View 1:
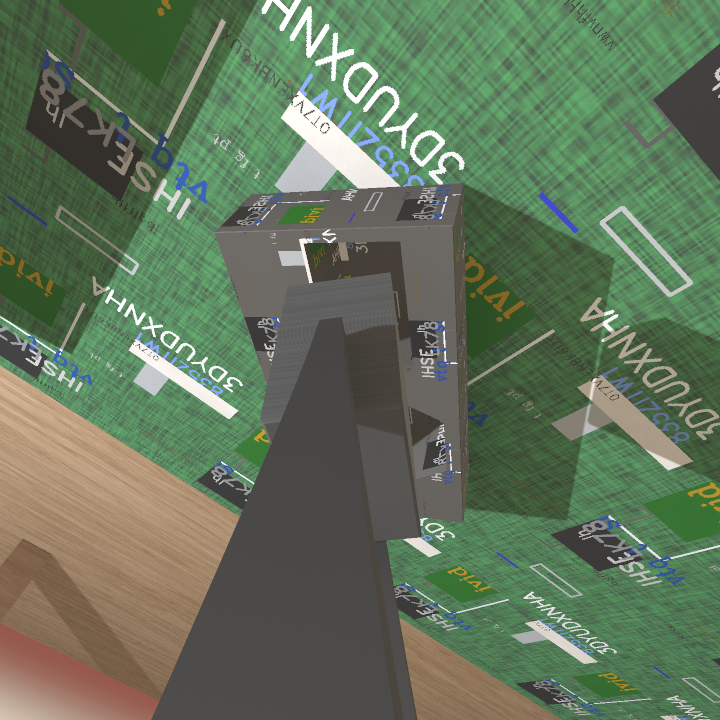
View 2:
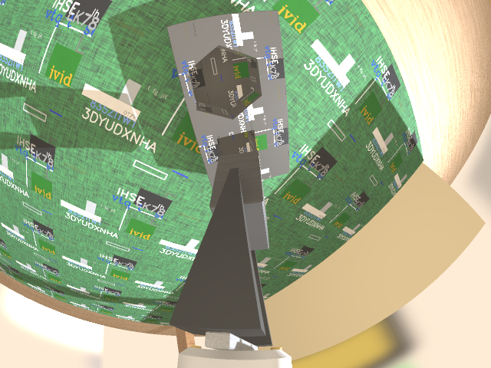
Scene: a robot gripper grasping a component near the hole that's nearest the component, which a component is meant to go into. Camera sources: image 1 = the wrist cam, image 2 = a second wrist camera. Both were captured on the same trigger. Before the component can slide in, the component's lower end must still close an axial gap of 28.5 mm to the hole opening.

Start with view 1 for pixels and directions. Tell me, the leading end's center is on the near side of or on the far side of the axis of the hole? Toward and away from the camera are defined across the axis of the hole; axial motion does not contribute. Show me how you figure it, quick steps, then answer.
View 1: leading end at (352, 345), hole at (361, 309)
View 2: leading end at (243, 178), hole at (240, 159)
Let g be the gap along the axis, d the offset away from view 1's camera, and s the offset to the right in view 1
s ≈ 2.0 mm
In view 1 it looks 13.4 mm out along the axis: 0.61 g + 0.8 d - 0.01 s = 13.4
In view 2 it looks 17.6 mm out along the axis: 0.54 g - 0.66 d - 0.52 s = 17.6
Solving: g = 28.5 mm, d = -4.9 mm
Answer: near side
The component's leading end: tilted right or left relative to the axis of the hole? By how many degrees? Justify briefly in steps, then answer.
Leading end at (352, 345)
20 mm back along its center line: (352, 381)
If it were straight, that would be at (337, 381)
The difference has a component of 13.0 px right
At about 2.96 px/mm, that's 13.0 / 2.96 = 4.4 mm
Its tail end leans asin(4.4 / 20) = 13° that way, so its leading end points left
Answer: left, 13°
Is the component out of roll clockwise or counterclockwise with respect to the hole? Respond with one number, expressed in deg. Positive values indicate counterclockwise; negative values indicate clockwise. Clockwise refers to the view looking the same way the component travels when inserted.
1
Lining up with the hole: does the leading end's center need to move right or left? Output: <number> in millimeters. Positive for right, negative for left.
-2.0
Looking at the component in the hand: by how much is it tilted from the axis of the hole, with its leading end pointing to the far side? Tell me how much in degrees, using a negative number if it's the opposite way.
6
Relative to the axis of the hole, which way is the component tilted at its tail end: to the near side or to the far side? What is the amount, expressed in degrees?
near side, 6°
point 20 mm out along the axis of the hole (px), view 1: (349, 338)
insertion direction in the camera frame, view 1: [0.24, -0.63, 0.74]
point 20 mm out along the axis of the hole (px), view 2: (245, 169)
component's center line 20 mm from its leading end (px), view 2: (243, 192)
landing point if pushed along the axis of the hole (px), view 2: (237, 163)
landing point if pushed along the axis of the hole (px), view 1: (370, 302)
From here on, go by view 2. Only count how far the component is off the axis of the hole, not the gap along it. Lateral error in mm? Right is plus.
-4.5 mm
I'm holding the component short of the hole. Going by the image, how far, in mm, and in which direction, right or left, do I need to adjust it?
4.5 mm, right
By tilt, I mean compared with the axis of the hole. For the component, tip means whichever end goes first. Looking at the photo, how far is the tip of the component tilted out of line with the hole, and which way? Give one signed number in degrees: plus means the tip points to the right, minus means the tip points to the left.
14°
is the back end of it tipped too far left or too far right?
left
